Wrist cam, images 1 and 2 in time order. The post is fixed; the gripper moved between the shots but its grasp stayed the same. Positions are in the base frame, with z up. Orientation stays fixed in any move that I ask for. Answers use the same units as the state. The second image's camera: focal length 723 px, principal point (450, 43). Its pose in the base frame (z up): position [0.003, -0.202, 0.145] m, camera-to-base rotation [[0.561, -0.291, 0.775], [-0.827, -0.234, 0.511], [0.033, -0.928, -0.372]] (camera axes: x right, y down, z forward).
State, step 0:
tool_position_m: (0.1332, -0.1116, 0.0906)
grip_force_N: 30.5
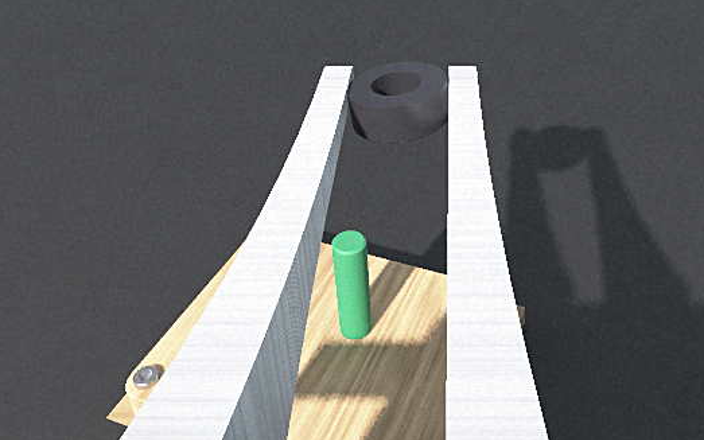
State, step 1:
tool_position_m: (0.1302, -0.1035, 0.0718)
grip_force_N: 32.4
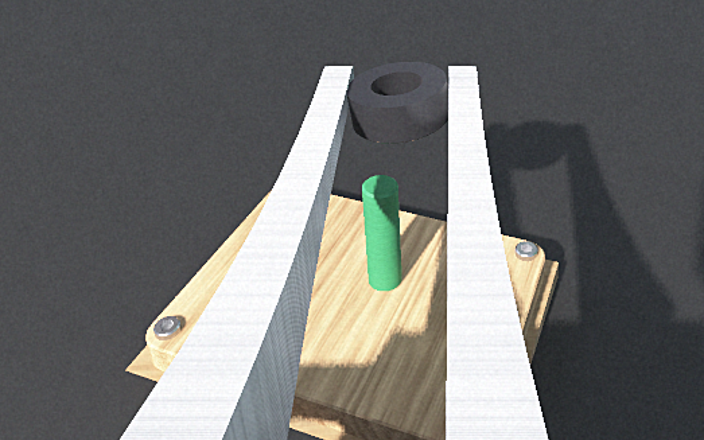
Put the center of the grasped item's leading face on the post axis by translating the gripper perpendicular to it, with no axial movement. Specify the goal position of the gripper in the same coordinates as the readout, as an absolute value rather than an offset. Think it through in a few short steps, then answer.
Now at (0.1302, -0.1035, 0.0718)
Move by (-0.0027, 0.0056, -0.0001)
x: 0.1302 - 0.0027 = 0.1275
y: -0.1035 + 0.0056 = -0.0979
z: 0.0718 - 0.0001 = 0.0717
So: (0.1275, -0.0979, 0.0717)
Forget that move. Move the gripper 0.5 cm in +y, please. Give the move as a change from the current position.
(0.0000, 0.0050, 0.0000)
